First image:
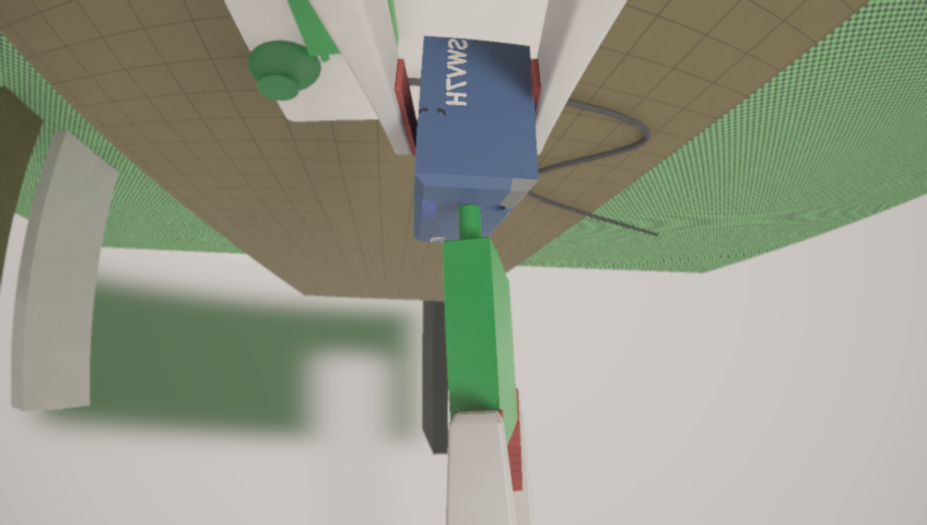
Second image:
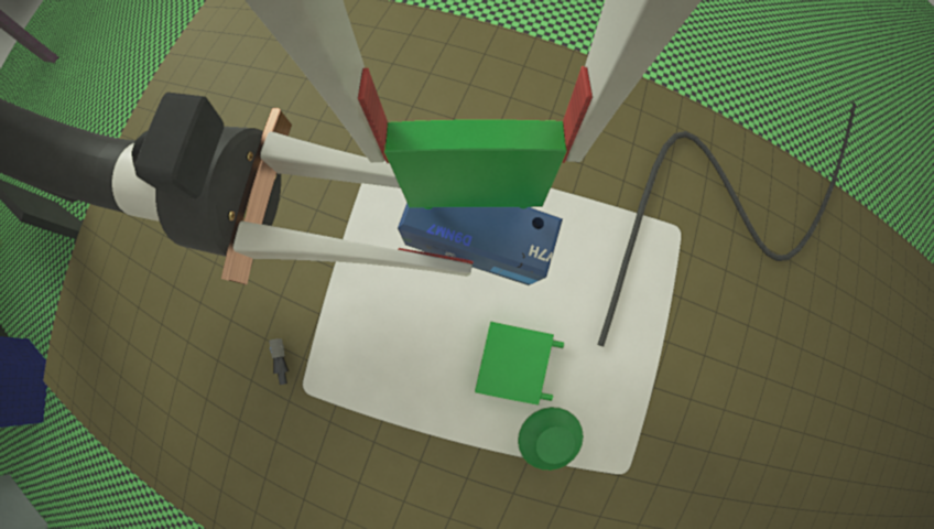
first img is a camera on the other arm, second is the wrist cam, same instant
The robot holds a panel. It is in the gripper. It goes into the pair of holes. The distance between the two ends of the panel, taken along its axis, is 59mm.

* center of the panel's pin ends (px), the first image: [481, 231]
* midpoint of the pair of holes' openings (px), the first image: [482, 225]
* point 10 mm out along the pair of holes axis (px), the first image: [482, 256]
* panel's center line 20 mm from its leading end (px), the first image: [485, 299]
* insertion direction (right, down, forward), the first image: [0.01, -0.99, 0.15]
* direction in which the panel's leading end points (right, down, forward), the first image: [-0.05, -0.97, 0.24]
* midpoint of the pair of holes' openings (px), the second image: [494, 208]
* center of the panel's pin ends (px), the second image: [475, 203]
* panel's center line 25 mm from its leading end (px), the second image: [475, 179]
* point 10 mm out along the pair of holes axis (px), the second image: [497, 201]
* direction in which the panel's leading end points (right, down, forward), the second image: [0.01, 0.22, 0.97]
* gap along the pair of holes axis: 3.8 mm
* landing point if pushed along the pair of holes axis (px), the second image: [475, 206]
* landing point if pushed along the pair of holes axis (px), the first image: [481, 218]

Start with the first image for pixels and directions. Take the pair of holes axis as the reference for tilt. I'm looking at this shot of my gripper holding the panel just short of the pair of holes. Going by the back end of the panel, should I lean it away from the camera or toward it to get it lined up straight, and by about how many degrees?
Away from the camera, 5°

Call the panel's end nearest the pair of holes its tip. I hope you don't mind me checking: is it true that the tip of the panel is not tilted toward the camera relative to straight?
Yes

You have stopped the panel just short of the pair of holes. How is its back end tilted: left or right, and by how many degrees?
Right, 3°

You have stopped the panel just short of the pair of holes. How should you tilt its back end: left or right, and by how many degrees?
Left, 3°

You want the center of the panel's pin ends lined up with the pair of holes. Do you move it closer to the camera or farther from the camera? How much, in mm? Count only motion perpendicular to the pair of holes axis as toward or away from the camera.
8.5 mm farther

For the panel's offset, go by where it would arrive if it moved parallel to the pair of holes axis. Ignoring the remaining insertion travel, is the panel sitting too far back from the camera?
No.

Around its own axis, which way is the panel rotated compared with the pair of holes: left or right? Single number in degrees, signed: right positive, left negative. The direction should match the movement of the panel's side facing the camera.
-18

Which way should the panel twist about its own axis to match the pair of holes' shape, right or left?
right

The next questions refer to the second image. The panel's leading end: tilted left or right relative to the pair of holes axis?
right

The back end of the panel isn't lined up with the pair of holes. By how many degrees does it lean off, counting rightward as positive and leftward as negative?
-6°
